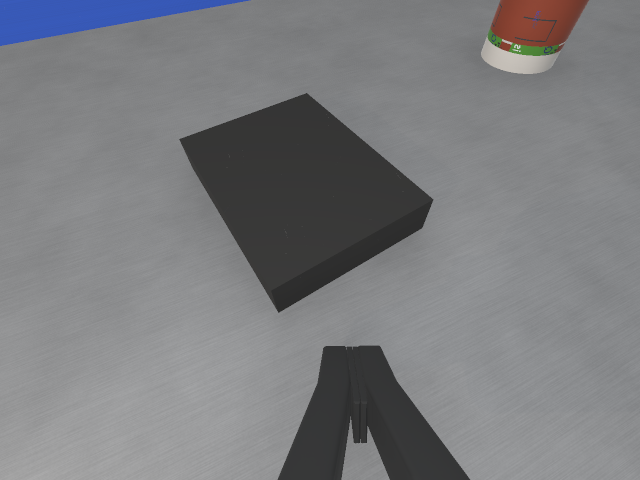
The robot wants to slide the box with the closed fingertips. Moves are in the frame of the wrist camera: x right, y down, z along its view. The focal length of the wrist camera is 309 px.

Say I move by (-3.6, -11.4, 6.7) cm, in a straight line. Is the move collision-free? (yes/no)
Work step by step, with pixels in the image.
Path of the gripper's tip: (352, 362) to (284, 139)
Height above the table: 0.7 cm to 2.1 cm
After 3.1 cm, a finger hits the box at (306, 278).
Answer: no
